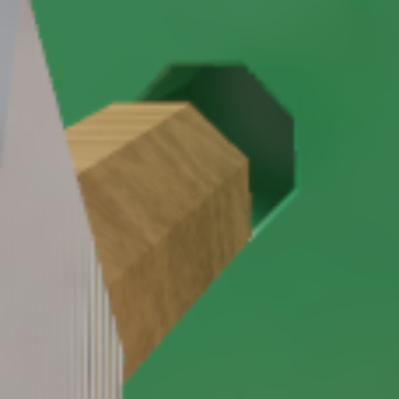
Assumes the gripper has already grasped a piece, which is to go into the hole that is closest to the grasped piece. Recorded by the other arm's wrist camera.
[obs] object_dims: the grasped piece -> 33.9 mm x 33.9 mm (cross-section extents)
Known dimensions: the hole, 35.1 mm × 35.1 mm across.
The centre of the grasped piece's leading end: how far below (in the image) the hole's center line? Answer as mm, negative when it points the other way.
0.5

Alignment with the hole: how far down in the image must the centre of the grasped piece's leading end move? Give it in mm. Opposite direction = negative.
-0.5
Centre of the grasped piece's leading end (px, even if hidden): (159, 195)
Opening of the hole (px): (210, 151)
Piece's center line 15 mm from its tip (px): (132, 217)
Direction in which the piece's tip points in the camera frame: [0.25, -0.27, 0.93]
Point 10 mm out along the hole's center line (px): (194, 162)
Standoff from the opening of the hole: 33.7 mm
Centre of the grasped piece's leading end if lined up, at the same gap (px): (152, 192)
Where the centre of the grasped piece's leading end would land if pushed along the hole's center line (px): (216, 154)
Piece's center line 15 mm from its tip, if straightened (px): (129, 217)
